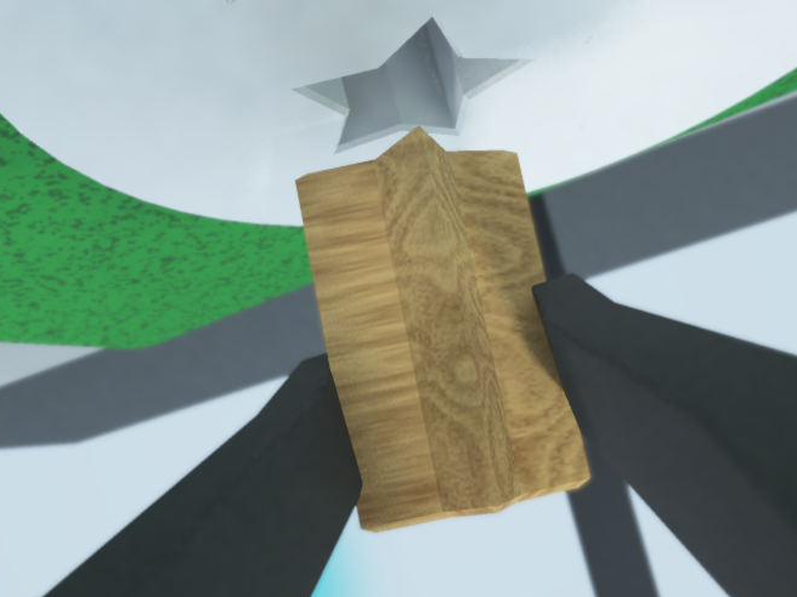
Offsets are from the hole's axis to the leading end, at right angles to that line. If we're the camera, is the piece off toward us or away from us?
toward us

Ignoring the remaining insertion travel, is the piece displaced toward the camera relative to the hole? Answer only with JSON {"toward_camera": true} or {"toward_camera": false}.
{"toward_camera": true}

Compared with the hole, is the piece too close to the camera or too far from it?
Too close

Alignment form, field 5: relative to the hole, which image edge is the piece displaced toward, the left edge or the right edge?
Left edge

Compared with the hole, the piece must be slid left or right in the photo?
Right

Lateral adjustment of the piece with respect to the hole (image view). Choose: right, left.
Right

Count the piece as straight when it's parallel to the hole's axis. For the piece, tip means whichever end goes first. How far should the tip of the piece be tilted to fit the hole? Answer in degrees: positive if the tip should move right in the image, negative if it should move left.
-3°

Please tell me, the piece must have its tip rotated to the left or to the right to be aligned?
To the left.

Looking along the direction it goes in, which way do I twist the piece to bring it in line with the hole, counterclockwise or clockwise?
Twist it 3° clockwise.
